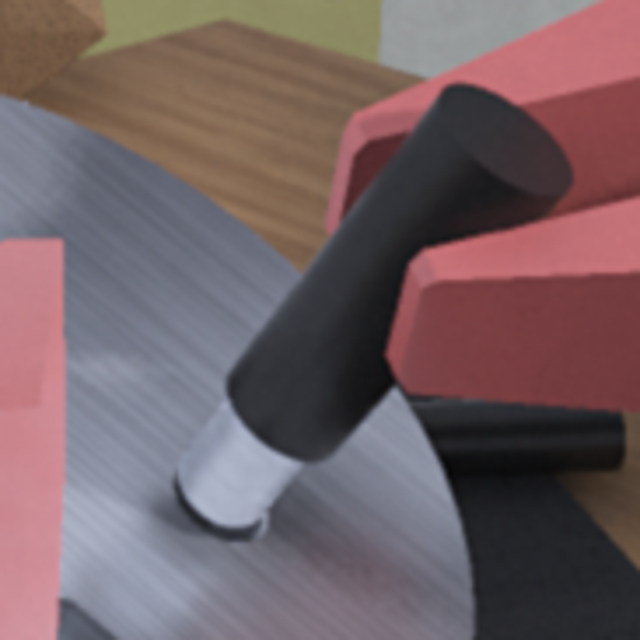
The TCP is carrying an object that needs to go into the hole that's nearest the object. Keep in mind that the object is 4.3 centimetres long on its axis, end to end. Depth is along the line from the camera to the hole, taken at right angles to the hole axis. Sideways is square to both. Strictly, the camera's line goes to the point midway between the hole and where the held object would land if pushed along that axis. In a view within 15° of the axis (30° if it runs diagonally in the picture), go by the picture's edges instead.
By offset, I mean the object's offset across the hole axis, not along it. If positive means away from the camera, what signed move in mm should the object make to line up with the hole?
+2.6 mm

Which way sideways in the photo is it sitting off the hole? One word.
left

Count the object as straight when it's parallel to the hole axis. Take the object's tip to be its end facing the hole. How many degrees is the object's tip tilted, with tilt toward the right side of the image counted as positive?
-2°

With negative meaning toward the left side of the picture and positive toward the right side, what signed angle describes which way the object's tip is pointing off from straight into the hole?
-2°
